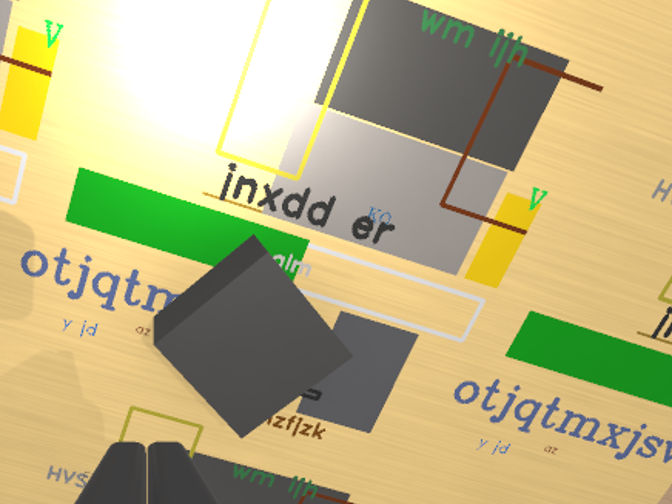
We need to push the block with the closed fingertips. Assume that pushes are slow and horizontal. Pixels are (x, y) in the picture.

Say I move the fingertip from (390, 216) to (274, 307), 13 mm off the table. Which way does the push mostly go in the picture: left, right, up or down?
left

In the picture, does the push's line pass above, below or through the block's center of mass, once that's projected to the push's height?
Through it

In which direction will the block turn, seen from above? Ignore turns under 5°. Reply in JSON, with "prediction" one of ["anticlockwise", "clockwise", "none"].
{"prediction": "none"}
